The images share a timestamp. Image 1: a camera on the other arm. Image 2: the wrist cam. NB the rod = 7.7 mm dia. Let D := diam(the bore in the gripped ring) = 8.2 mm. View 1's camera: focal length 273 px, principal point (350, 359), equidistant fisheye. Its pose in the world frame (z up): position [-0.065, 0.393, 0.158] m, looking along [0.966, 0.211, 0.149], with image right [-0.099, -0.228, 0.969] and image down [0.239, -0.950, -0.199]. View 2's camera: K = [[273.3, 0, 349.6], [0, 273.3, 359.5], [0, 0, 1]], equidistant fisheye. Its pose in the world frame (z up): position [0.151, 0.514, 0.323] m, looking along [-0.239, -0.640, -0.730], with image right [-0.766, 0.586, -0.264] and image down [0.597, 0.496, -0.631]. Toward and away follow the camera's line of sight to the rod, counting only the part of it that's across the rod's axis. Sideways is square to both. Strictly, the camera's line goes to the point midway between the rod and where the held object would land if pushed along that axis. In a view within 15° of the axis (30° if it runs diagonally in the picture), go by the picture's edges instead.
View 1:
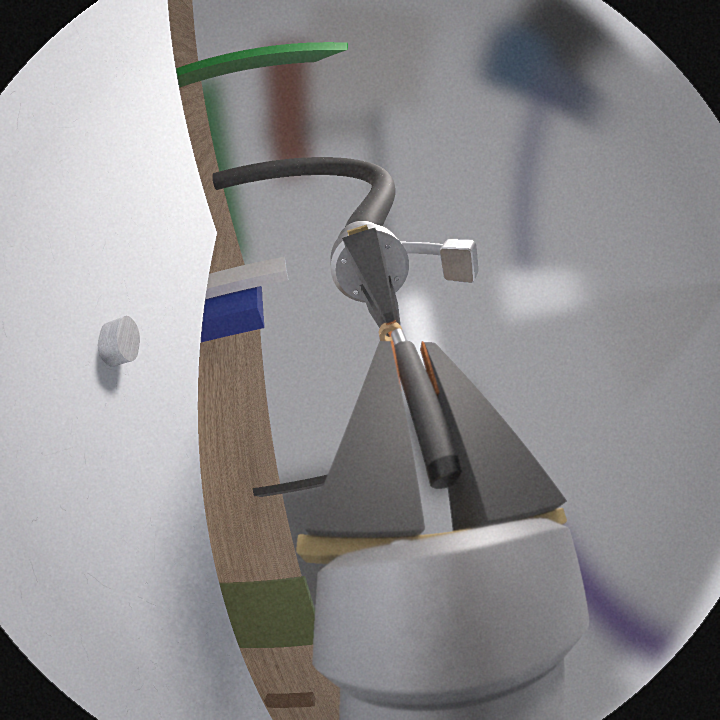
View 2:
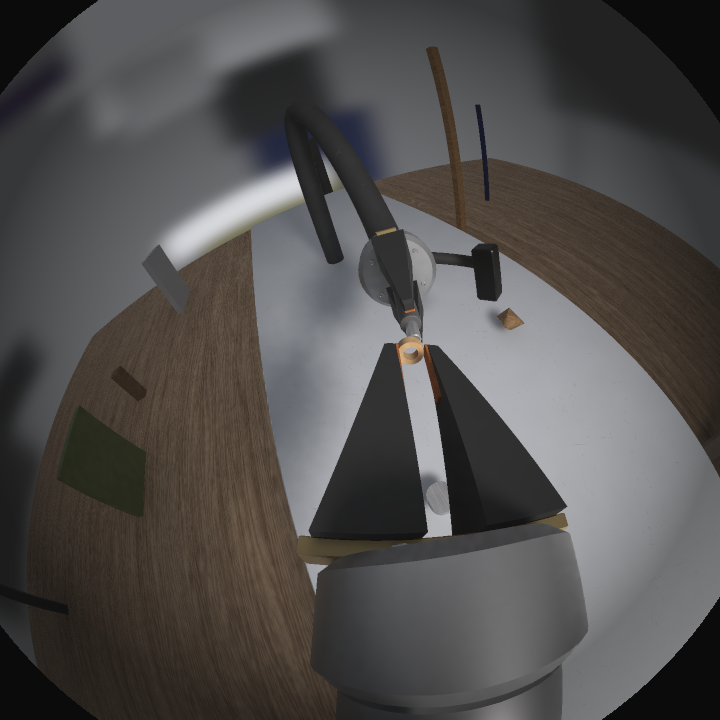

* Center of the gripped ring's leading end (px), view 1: (391, 337)
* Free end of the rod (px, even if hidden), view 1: (397, 333)
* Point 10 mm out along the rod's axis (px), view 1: (393, 324)
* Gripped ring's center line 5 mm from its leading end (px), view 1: (390, 332)
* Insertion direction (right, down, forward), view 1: [0.08, 0.63, -0.77]
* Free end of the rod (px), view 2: (414, 340)
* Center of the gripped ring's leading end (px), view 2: (409, 347)
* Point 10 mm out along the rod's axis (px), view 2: (417, 351)
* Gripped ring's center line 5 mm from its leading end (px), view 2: (410, 352)
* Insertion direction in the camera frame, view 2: [0.04, -0.65, 0.76]
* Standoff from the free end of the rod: 1.9 mm
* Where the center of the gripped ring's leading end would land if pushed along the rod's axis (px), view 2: (409, 345)
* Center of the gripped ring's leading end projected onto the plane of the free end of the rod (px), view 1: (392, 339)
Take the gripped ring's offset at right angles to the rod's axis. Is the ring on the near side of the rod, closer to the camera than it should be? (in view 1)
No
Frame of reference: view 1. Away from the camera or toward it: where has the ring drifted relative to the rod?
Away from it
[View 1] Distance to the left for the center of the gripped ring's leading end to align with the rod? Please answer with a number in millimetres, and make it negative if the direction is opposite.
-3.8
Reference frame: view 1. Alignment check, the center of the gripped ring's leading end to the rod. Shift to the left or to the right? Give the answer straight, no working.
Right
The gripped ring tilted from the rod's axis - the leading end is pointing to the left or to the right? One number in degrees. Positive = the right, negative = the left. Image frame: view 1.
-5
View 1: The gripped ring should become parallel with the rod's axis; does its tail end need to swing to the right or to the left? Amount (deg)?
Left, 5°
